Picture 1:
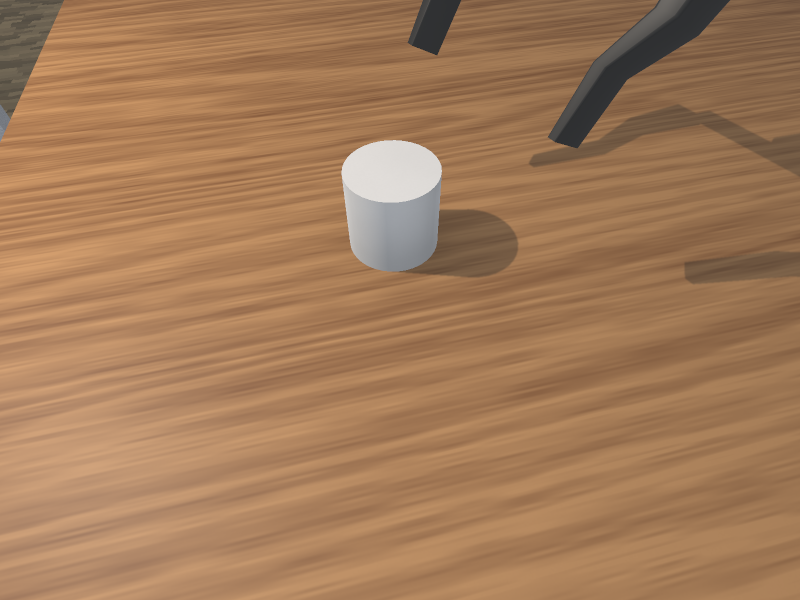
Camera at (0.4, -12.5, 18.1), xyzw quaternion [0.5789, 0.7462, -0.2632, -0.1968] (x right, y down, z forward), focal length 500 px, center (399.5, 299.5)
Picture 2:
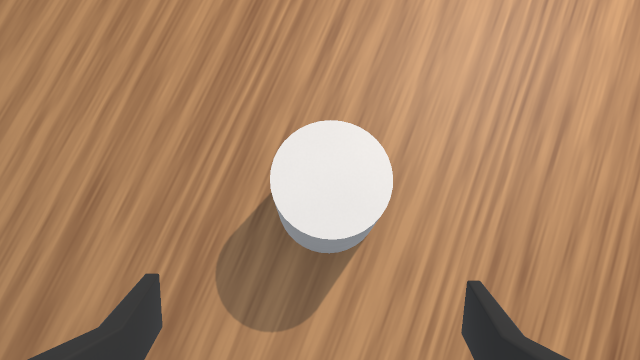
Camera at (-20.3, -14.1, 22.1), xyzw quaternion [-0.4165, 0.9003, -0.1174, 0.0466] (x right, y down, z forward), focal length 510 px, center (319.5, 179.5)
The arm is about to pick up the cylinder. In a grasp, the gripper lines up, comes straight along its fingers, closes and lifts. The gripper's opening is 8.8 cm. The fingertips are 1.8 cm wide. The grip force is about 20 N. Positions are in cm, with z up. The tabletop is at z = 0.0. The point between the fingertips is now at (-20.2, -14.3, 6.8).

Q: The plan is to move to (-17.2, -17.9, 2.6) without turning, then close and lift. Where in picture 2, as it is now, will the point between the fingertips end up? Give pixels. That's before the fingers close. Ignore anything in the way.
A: (334, 186)

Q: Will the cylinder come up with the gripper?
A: Yes.
